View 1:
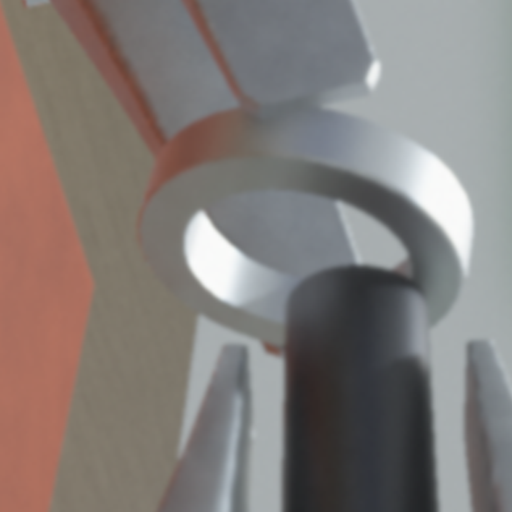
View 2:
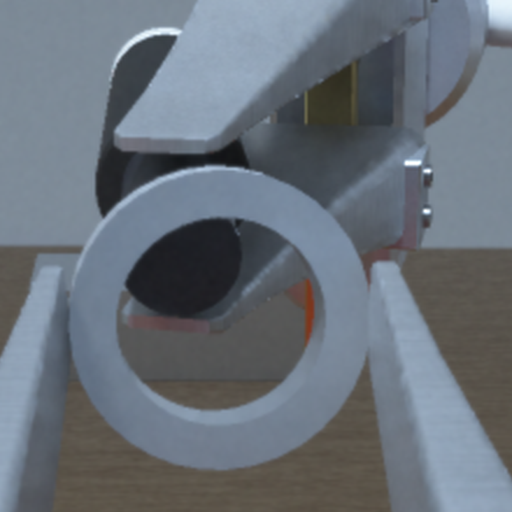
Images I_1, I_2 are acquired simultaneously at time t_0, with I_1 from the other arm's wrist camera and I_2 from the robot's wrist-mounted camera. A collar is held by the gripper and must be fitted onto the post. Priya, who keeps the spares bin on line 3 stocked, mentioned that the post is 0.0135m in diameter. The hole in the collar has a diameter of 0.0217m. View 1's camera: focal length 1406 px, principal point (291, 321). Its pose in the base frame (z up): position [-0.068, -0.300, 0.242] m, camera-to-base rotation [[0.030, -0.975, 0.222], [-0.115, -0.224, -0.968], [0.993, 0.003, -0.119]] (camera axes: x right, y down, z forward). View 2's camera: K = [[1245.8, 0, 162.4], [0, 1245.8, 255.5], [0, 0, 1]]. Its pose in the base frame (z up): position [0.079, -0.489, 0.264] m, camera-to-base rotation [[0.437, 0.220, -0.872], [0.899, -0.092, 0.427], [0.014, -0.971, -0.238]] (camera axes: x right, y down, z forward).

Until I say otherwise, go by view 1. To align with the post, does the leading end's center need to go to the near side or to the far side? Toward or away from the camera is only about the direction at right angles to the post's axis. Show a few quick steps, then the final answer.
View 1: leading end at (298, 263), post at (356, 310)
View 2: leading end at (214, 312), post at (179, 257)
Let g be the gap along the axis, d the offset away from view 1's camera, and s the offset to the right in view 1
s ≈ -5.5 mm
In view 1 it looks 4.5 mm out along the axis: 0.78 g - 0.62 d - 0.02 s = 4.5
In view 2 it looks 3.3 mm across the axis (right is positive): -1.0 d + 0.03 s = 3.3
Solving: g = 2.9 mm, d = -3.5 mm
Answer: far side

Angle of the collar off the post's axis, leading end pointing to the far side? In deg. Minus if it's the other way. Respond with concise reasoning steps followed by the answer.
Leading end at (298, 263)
10 mm back along its center line: (316, 182)
If it were straight, that would be at (299, 186)
The difference has a component of 5.7 px to the near side
At about 7.04 px/mm, that's 5.7 / 7.04 = 0.8 mm
Its back end leans asin(0.8 / 10) = 5° that way, so its leading end points to the far side
Answer: 5

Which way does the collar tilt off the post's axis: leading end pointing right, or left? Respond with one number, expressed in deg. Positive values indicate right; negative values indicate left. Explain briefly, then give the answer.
Leading end at (298, 263)
10 mm back along its center line: (316, 182)
If it were straight, that would be at (299, 186)
The difference has a component of 16.7 px right
At about 10.18 px/mm, that's 16.7 / 10.18 = 1.6 mm
Its back end leans asin(1.6 / 10) = 9° that way, so its leading end points left
Answer: -9
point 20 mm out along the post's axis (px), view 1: (353, 160)
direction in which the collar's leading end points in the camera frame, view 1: [-0.18, 0.82, -0.54]
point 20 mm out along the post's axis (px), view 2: (184, 321)
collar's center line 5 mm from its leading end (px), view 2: (220, 320)
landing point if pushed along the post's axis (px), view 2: (213, 302)
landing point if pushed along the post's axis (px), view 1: (298, 287)
